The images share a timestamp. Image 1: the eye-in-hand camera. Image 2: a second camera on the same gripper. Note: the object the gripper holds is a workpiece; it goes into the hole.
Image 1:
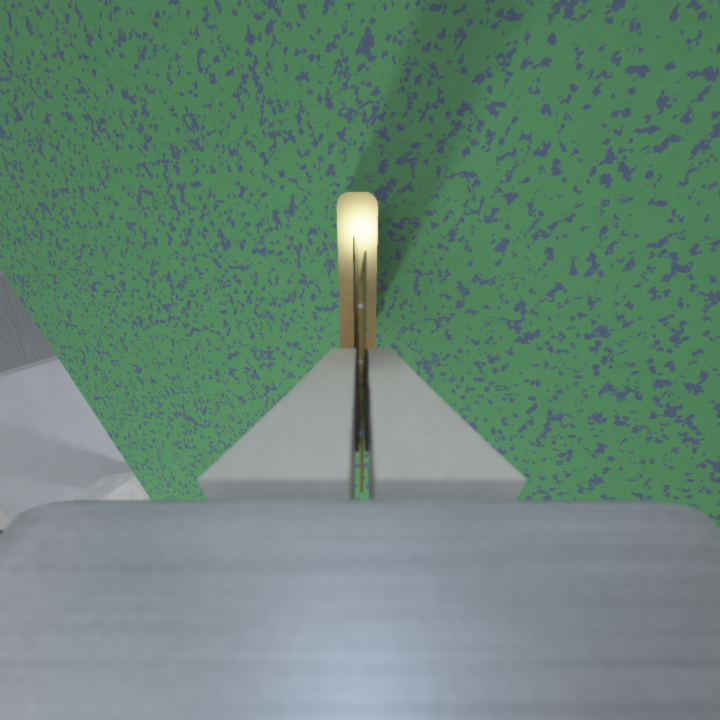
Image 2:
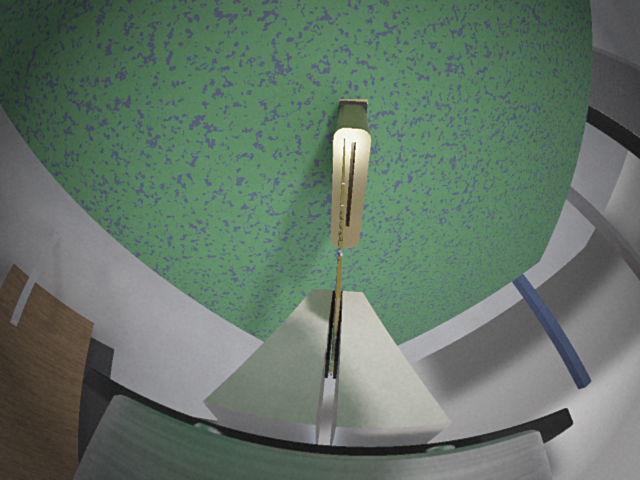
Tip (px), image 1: (365, 310)
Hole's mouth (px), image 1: (356, 296)
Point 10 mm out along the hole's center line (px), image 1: (355, 301)
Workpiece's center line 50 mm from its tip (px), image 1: (363, 347)
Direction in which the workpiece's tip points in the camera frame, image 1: [0.02, -0.38, 0.92]
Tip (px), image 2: (342, 186)
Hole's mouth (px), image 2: (350, 188)
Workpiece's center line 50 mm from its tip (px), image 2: (338, 257)
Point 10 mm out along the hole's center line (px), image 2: (350, 198)
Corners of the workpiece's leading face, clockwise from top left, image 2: (343, 140), (345, 140), (340, 224), (339, 224)
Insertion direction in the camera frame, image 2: [0.09, -0.68, 0.73]
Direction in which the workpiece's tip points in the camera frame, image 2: [0.06, -0.68, 0.73]
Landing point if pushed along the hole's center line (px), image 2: (342, 180)
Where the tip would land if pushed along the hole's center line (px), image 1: (365, 307)
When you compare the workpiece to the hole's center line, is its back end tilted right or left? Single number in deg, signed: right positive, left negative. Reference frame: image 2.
+1.2
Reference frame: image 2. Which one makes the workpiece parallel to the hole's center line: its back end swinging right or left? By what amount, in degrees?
Left, 1.2°
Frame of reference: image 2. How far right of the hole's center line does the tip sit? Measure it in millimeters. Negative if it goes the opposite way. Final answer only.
-4.5
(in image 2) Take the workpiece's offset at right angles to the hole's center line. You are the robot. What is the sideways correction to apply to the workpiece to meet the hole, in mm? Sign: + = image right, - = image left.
+4.5 mm
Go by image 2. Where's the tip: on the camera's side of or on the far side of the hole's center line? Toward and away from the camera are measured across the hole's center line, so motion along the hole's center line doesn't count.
Camera's side
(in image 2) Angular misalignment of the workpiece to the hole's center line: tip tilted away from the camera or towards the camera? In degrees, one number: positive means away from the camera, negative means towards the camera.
+0.4
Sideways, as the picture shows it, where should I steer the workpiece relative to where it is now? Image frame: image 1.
Further left
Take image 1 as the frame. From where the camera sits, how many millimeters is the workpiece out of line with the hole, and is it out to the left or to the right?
4.6 mm, to the right
